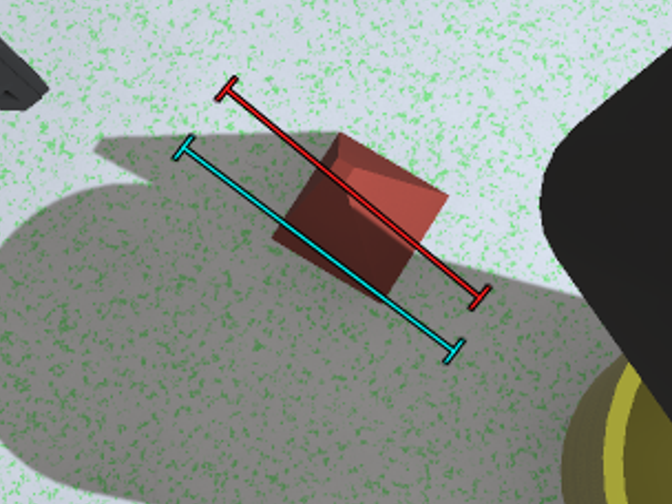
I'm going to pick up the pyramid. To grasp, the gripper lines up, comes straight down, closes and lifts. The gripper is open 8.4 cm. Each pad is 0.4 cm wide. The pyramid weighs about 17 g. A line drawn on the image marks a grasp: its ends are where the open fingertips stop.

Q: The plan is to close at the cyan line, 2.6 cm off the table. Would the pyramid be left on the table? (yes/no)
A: yes
